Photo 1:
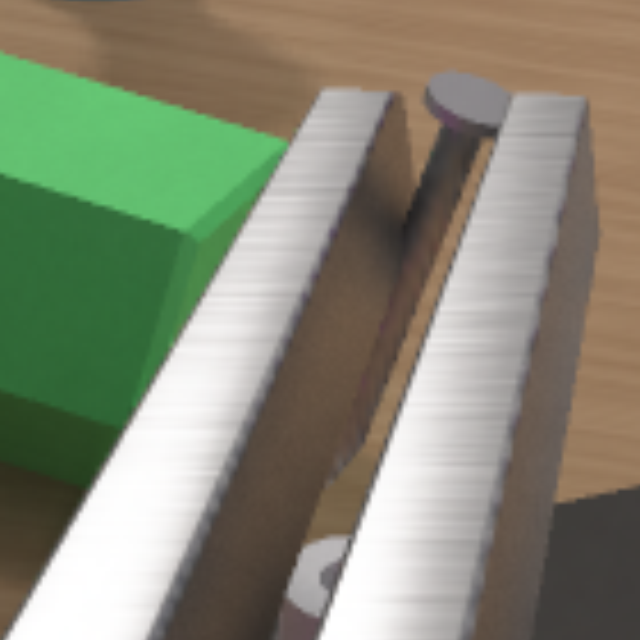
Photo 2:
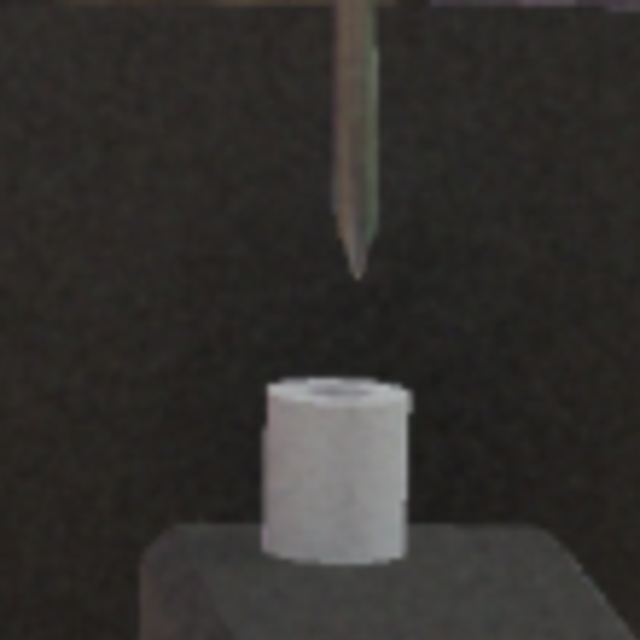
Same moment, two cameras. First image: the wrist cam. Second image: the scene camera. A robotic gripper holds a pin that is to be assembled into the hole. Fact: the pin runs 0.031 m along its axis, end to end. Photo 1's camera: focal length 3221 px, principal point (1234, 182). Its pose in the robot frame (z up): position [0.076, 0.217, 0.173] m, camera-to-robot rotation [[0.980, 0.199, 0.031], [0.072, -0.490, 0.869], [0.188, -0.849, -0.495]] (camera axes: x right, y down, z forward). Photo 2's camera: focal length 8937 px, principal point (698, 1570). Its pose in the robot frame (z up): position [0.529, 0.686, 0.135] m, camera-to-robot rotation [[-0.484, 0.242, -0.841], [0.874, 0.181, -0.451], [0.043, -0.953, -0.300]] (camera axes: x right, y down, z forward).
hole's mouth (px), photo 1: (352, 578)
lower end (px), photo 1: (324, 487)
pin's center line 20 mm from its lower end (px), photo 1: (419, 241)
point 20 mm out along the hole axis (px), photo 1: (369, 332)
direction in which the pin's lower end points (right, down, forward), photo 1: [-0.42, 0.82, 0.39]
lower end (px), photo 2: (357, 278)
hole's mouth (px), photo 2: (338, 391)
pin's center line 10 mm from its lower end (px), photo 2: (356, 135)
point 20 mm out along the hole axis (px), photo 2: (347, 85)
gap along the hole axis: 7.2 mm
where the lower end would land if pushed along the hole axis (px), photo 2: (354, 387)
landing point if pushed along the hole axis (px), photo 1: (318, 573)
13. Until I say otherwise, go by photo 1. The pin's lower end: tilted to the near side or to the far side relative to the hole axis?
near side
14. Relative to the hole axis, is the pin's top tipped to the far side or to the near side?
far side
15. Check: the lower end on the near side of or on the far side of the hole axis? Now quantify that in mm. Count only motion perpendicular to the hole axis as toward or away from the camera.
0.5 mm to the far side
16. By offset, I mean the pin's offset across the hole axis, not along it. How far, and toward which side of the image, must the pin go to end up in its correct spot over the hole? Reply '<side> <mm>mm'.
right 2.2mm
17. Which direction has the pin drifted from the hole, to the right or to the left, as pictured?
It has drifted to the left.
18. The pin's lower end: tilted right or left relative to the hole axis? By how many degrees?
14 degrees left
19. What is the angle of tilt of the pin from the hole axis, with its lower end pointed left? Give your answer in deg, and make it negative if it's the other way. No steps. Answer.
+14
